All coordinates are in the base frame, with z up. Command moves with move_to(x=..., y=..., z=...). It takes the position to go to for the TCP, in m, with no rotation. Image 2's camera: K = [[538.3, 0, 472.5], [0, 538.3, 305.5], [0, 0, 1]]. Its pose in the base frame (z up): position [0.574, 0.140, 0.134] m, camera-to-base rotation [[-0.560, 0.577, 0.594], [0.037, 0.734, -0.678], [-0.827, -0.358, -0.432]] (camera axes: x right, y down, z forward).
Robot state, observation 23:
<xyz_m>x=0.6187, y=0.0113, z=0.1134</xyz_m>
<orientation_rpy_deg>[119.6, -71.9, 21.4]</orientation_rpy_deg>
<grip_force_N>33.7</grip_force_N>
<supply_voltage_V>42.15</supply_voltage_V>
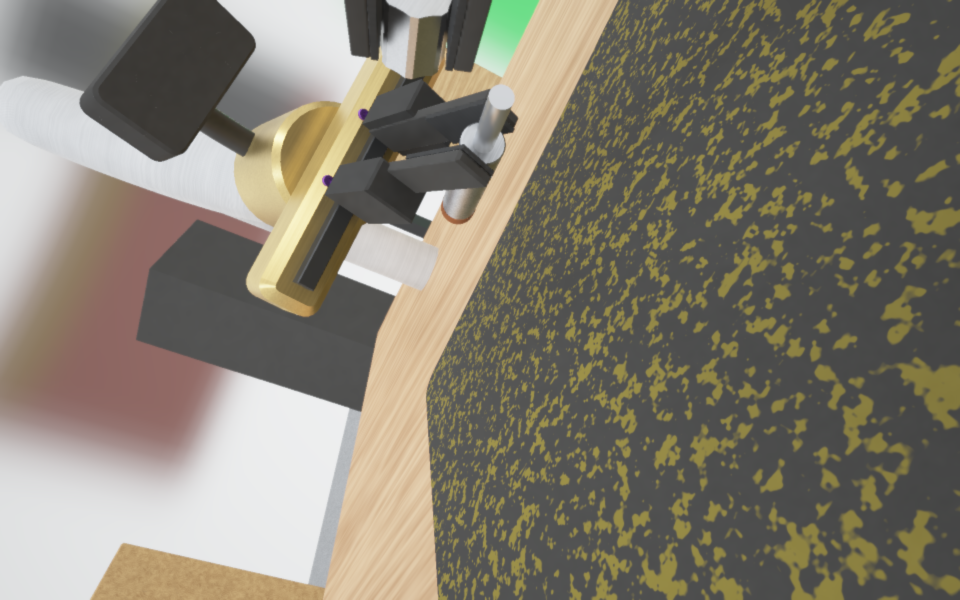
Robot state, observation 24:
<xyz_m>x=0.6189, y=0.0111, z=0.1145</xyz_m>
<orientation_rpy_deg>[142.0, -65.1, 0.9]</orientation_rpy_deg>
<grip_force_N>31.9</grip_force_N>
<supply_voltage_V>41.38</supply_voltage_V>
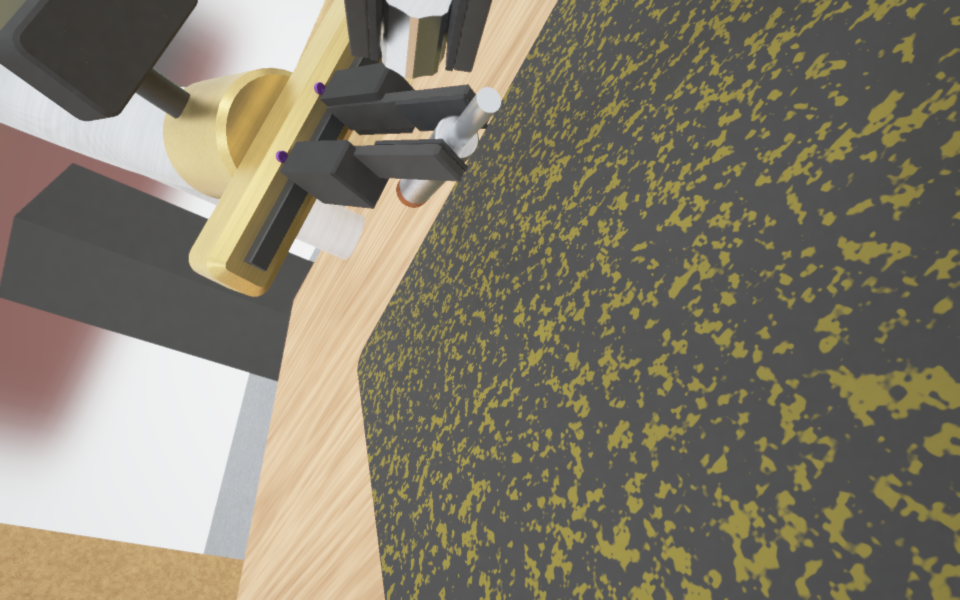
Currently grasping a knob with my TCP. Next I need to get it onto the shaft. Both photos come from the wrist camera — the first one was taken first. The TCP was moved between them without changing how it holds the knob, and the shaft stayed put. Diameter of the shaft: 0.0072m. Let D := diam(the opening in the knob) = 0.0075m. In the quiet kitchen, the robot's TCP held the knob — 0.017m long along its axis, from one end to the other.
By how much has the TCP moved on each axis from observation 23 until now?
x=0.0002, y=-0.0002, z=0.0011
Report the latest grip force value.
31.9 N
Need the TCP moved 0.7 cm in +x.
move_to(x=0.6259, y=0.0111, z=0.1145)
